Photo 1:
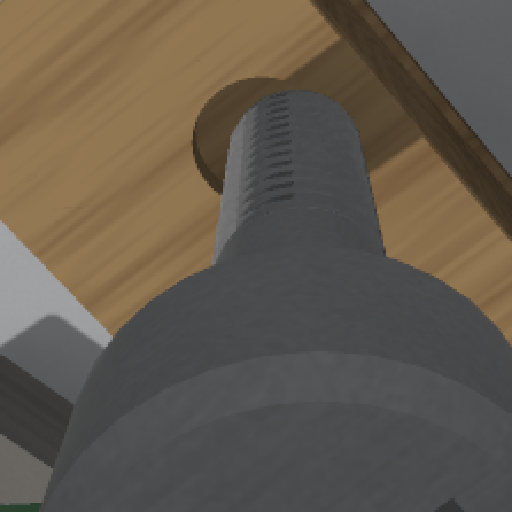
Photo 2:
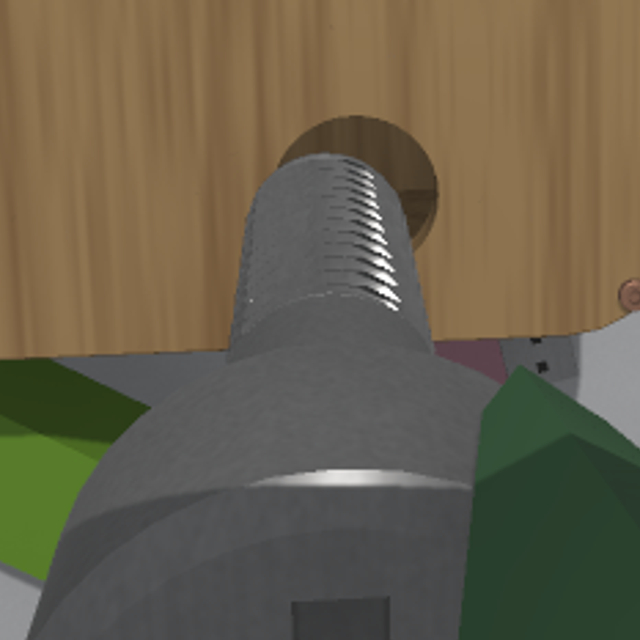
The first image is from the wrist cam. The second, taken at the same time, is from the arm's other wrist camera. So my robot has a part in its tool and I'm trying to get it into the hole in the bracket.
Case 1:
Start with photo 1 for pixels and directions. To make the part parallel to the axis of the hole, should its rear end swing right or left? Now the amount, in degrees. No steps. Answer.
1 degree left
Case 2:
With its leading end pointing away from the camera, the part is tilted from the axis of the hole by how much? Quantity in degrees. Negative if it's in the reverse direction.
2
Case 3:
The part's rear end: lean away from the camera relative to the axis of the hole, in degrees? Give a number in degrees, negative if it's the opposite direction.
-2
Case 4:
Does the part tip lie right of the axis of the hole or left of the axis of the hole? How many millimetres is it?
5.0 mm right
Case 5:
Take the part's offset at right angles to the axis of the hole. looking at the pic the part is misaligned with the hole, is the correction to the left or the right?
to the left
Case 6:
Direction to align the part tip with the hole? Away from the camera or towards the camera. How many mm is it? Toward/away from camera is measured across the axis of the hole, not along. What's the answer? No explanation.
0.5 mm towards
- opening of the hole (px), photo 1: (262,143)
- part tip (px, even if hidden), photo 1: (296,150)
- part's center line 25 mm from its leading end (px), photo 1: (298,226)
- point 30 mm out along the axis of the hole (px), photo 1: (250,244)
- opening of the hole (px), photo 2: (355,197)
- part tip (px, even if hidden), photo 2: (325,225)
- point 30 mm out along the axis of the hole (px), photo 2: (364,293)
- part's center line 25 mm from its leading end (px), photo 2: (328,317)
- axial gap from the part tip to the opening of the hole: 0.5 mm
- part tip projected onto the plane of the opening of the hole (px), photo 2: (325,224)
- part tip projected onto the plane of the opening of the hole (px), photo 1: (296,149)
